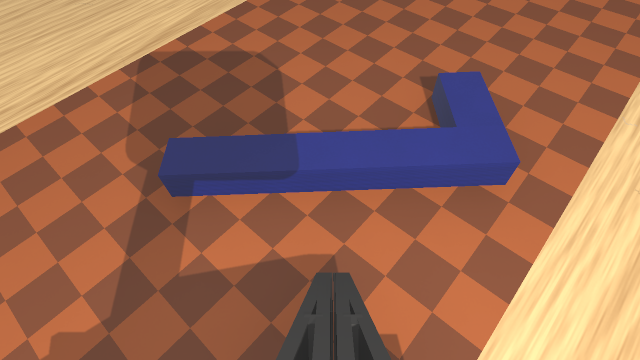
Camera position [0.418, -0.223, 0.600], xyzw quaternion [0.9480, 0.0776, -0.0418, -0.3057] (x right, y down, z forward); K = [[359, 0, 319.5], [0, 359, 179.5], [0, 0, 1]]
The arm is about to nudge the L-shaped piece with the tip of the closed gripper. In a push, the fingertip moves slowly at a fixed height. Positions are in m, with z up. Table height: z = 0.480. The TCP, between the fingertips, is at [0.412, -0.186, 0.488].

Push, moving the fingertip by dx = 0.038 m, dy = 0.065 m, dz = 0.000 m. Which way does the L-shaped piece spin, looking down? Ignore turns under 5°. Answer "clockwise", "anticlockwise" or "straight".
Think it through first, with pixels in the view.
The push goes from [333, 294] to [451, 151].
In the view, it goes mostly up.
The center of mass is at [364, 150].
The push's line passes right of the center of mass.
Pushing up, right of the center of mass, turns it counterclockwise.
Answer: anticlockwise

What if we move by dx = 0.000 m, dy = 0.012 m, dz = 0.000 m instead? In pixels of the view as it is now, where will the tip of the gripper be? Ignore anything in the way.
[338, 258]

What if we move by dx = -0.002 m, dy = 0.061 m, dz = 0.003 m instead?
[350, 143]

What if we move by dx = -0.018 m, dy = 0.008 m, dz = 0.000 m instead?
[283, 263]
